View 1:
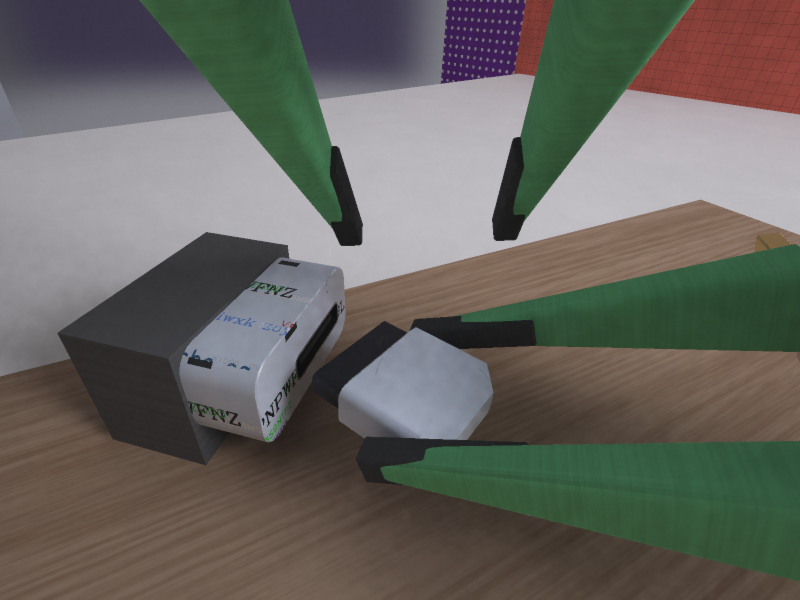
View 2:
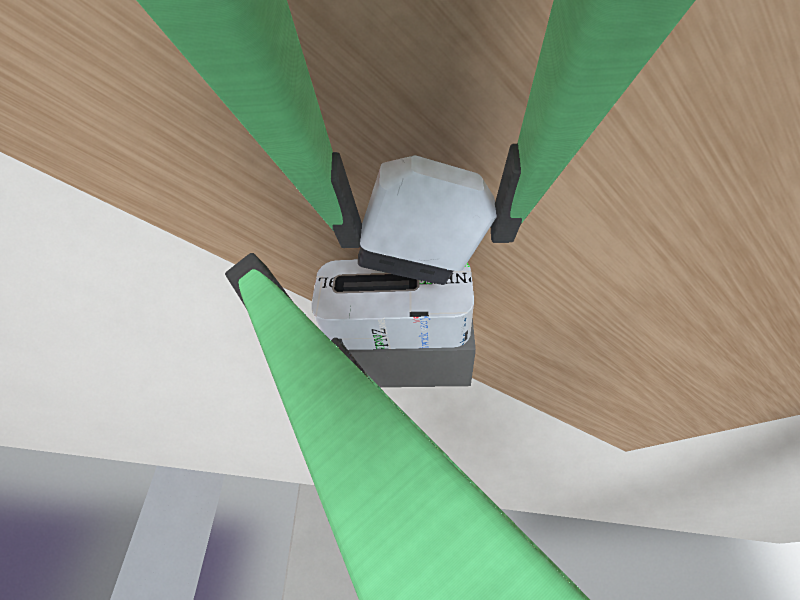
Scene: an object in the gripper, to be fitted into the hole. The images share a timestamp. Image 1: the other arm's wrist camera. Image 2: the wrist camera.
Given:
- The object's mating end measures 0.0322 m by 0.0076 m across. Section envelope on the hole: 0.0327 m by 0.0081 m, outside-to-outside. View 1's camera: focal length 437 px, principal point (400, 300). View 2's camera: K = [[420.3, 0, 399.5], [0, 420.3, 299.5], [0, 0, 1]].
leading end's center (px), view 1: (351, 354)
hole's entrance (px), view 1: (319, 338)
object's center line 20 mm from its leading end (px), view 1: (406, 386)
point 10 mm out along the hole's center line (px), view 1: (347, 344)
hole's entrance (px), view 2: (375, 282)
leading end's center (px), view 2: (402, 268)
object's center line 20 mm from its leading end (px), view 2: (422, 227)
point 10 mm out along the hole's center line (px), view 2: (372, 265)
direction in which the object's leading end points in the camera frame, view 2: [-0.30, 0.59, 0.75]
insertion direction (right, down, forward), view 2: [0.08, 0.59, 0.80]
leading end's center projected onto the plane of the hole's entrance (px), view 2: (405, 296)
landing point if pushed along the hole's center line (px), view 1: (301, 343)
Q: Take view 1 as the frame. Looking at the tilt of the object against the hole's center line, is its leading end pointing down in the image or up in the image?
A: up
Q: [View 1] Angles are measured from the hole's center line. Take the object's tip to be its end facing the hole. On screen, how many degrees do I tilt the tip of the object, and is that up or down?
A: 16.0°, down
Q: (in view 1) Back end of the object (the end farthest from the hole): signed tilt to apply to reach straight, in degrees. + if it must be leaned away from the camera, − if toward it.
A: 15.0°
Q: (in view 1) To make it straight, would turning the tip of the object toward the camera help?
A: Yes
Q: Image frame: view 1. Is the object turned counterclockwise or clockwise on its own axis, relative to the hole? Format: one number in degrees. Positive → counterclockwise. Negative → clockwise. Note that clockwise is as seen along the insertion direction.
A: 0.0
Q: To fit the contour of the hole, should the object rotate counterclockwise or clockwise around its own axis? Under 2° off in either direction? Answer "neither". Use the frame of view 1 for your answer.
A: neither
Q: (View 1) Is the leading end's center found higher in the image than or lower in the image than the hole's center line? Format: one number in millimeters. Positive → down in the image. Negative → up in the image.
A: +2.7
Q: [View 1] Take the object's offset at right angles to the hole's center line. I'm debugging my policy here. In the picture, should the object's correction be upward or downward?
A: Upward
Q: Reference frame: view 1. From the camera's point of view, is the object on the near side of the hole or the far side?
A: The near side.
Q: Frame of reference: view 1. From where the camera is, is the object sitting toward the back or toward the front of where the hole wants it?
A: front
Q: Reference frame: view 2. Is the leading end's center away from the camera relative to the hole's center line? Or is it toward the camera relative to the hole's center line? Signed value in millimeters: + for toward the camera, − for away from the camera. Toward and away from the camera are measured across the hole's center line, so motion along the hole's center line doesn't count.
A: +8.9
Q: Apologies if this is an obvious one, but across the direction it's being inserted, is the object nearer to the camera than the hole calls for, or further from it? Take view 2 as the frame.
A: nearer
